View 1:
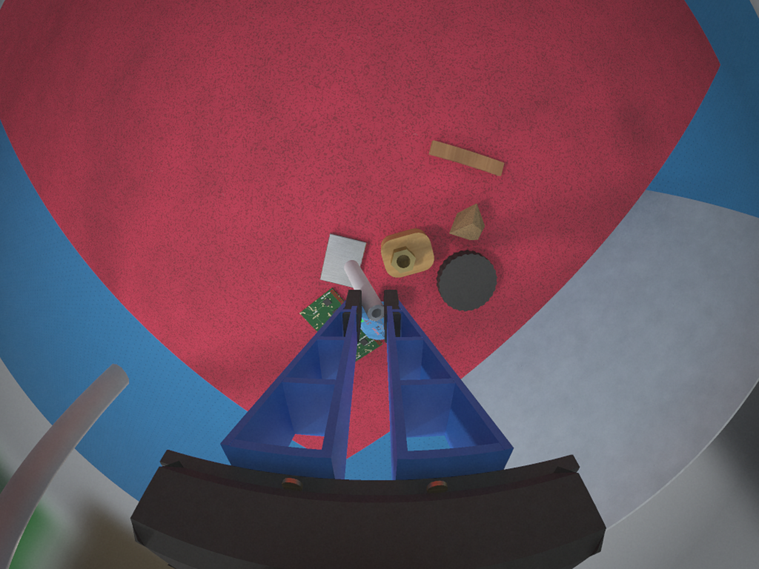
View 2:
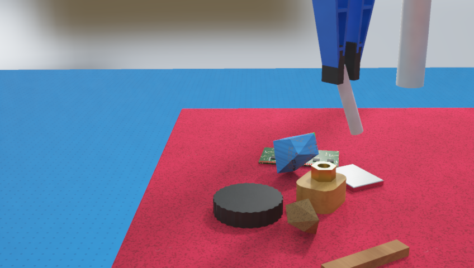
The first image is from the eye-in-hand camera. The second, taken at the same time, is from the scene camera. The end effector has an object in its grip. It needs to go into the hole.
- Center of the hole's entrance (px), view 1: (403, 261)
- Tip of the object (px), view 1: (351, 266)
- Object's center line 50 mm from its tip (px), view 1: (370, 301)
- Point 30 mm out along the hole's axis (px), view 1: (406, 273)
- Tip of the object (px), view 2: (357, 131)
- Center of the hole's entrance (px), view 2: (323, 165)
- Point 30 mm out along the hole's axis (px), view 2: (325, 131)
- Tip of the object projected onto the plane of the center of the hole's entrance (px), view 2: (355, 154)
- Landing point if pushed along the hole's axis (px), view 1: (353, 258)

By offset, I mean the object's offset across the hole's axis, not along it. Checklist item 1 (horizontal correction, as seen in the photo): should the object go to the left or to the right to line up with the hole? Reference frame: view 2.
Left

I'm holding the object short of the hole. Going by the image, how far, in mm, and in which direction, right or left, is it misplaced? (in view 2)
26.1 mm, right

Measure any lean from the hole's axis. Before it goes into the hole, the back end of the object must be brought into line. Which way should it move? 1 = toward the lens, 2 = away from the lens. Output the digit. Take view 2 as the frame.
2

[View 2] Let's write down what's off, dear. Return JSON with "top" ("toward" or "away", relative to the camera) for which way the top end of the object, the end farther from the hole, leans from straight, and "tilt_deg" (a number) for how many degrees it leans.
{"top": "toward", "tilt_deg": 9}

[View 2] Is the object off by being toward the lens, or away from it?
Away from the lens, 30.3 mm.

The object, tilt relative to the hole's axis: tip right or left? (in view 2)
Right

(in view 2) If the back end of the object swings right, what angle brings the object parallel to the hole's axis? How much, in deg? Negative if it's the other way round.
17

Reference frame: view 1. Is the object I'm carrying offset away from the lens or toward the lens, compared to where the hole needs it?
It's offset toward the lens.
